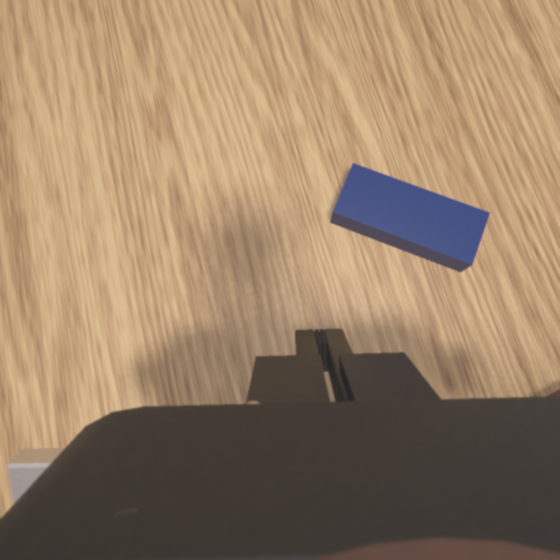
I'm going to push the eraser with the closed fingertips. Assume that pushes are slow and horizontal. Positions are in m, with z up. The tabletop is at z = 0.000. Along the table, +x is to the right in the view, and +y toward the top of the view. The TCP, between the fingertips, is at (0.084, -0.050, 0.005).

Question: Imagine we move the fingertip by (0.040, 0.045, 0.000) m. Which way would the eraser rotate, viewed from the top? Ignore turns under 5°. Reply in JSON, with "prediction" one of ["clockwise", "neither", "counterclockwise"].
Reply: {"prediction": "counterclockwise"}

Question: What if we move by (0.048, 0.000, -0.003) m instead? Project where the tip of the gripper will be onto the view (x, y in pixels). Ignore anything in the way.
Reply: (448, 342)
